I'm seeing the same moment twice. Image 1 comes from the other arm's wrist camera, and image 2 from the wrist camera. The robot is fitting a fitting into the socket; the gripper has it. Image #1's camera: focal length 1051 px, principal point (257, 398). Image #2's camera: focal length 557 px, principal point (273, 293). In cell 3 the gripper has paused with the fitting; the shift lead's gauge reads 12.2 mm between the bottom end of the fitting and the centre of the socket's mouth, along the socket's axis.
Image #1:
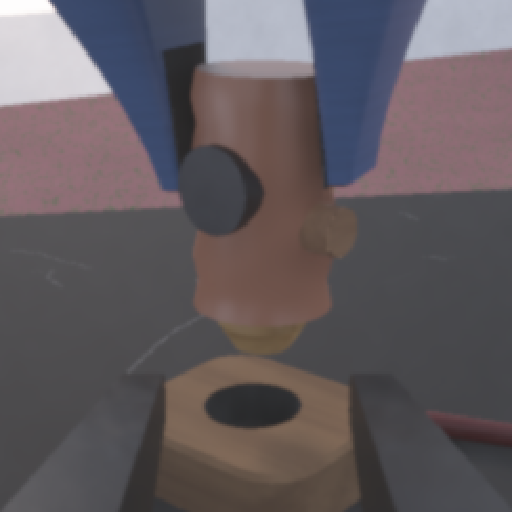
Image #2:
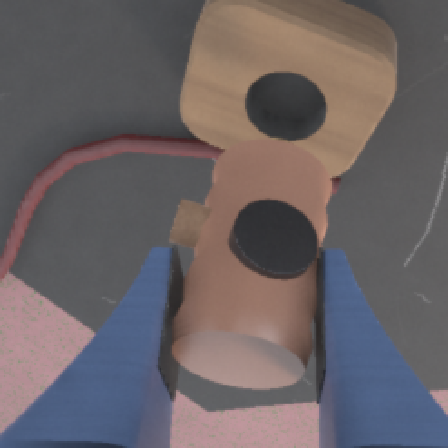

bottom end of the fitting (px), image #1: (262, 344)
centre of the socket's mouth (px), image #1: (252, 404)
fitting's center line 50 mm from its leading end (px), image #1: (264, 102)
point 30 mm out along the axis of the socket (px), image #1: (250, 272)
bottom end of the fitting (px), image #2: (277, 156)
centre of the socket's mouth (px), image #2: (285, 108)
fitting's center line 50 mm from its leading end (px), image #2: (243, 333)
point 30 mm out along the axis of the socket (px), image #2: (268, 193)
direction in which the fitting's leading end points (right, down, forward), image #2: [0.14, -0.85, 0.51]
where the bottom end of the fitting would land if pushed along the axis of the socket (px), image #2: (283, 124)
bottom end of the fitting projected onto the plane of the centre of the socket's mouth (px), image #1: (262, 395)

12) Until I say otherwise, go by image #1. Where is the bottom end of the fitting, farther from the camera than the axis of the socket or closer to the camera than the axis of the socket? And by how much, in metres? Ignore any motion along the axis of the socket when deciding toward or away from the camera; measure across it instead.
farther, 0.0045 m

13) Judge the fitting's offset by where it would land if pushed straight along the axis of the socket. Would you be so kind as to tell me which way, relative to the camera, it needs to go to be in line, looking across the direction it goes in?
Toward the camera

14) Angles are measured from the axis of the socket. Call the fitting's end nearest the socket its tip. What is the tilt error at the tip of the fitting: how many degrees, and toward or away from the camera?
3° toward the camera

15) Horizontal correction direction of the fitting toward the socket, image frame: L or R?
L

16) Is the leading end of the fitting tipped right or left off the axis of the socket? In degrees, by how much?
left, 1°

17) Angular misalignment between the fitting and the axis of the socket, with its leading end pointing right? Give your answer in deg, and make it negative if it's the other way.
-1
